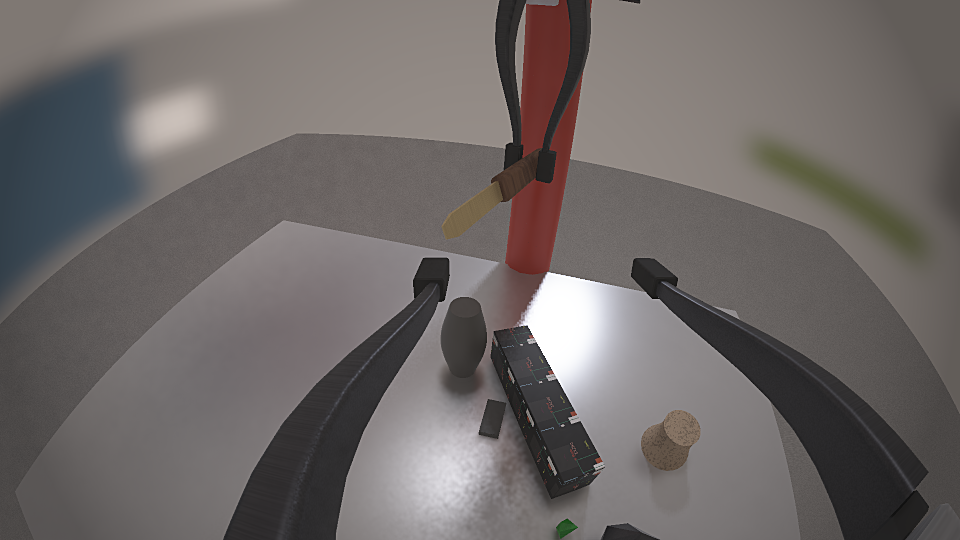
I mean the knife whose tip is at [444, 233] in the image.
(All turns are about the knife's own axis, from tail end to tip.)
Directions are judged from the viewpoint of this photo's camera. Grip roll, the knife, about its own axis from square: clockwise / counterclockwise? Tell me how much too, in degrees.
counterclockwise, 21°

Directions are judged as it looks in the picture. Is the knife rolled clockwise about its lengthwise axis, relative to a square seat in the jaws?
no
